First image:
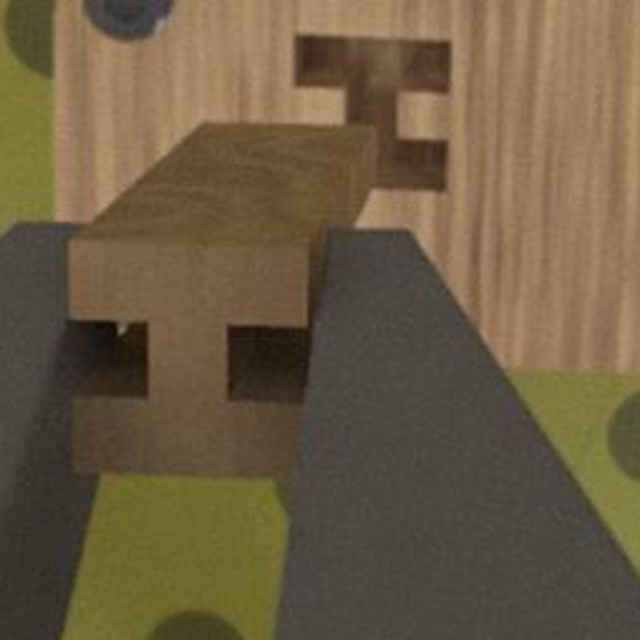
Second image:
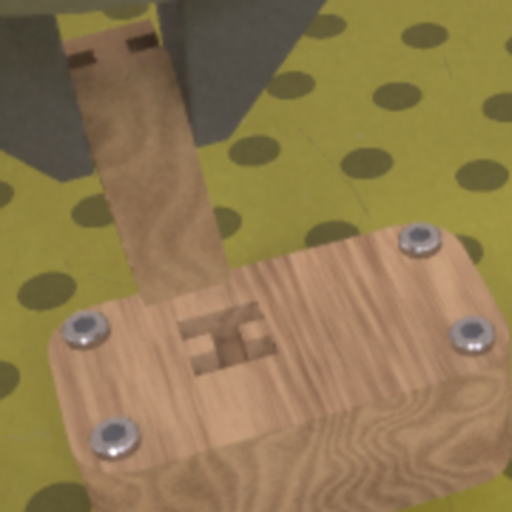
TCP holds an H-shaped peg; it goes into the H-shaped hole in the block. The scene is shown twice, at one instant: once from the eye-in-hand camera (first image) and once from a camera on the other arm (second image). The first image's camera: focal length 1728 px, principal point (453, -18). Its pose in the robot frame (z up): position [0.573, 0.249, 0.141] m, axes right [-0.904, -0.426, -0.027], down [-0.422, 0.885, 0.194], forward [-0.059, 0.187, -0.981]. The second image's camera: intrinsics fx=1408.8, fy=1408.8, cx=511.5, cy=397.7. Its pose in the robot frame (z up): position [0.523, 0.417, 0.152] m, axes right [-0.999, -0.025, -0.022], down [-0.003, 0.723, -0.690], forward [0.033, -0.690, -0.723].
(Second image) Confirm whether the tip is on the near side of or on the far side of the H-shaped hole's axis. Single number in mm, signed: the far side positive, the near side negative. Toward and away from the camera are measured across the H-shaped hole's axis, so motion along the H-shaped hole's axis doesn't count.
-2.5
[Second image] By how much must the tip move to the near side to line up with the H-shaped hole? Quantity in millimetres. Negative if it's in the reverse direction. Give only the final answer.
-2.5
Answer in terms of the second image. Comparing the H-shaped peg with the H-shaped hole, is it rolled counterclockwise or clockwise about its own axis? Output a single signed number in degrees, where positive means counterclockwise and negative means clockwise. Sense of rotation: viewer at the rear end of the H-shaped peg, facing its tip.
2
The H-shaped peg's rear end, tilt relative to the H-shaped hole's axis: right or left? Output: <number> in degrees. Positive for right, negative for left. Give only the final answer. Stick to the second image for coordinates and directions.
-2
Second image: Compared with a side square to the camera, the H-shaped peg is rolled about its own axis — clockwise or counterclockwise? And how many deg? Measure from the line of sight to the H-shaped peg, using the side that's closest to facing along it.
3° counterclockwise
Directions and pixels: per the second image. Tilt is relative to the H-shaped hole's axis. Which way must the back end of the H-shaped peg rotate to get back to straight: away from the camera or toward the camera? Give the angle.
Toward the camera, 5°
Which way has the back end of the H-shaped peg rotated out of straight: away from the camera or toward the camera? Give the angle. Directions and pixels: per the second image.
Away from the camera, 5°
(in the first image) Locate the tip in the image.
(288, 209)
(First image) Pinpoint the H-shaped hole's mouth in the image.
(371, 113)
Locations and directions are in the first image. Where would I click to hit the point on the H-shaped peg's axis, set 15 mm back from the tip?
(246, 273)
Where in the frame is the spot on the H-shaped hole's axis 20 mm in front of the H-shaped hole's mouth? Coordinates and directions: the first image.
(346, 203)
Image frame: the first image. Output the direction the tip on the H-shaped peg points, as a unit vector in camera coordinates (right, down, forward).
[0.06, -0.10, 0.99]
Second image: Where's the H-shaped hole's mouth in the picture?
(227, 337)
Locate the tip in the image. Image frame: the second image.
(179, 269)
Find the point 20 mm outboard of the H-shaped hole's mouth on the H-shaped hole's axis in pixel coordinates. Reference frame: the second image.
(199, 220)
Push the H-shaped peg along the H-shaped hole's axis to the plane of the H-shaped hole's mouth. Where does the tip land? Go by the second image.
(201, 356)
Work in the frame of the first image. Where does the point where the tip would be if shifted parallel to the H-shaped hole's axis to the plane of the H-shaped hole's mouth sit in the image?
(314, 141)
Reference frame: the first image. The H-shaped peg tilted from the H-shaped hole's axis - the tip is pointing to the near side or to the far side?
Far side
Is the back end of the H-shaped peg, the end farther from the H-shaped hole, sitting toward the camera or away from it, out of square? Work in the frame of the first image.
Toward the camera
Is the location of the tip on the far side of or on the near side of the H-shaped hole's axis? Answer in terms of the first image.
Far side
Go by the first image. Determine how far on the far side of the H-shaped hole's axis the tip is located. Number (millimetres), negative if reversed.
3.2
